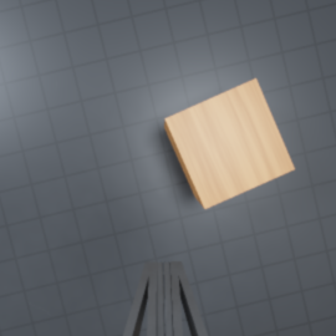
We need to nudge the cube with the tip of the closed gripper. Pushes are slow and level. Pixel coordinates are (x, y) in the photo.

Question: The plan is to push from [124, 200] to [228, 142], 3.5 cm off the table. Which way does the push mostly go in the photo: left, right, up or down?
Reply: right

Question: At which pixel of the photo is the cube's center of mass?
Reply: [221, 145]

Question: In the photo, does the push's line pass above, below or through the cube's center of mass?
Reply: Through it

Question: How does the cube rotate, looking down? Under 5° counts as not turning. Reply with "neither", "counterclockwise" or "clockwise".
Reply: neither
